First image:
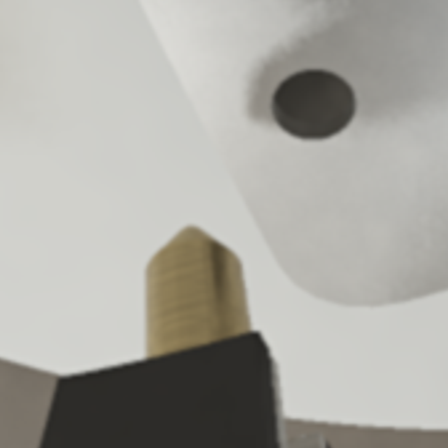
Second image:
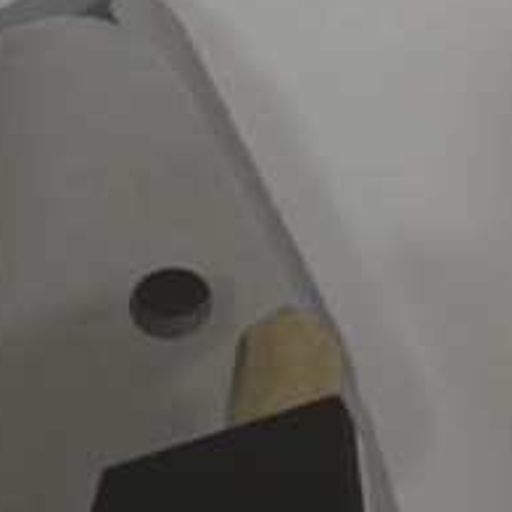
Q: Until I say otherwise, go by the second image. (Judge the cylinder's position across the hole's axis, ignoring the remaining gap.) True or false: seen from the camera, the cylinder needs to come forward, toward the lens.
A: False
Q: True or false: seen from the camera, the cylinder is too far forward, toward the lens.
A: True
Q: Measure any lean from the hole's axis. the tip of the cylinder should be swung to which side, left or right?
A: left
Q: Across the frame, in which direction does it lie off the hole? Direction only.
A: right
